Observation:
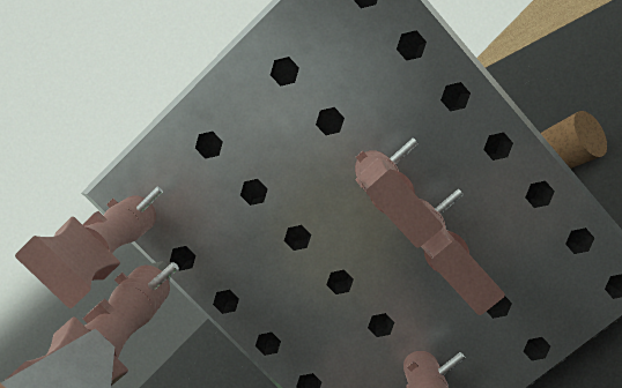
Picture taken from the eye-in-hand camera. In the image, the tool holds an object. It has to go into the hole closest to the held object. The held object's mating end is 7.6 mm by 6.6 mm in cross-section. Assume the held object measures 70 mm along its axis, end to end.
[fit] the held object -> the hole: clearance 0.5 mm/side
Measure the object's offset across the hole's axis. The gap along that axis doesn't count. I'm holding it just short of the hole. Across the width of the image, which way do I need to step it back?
To the right.
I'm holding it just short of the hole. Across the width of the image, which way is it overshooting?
To the left.
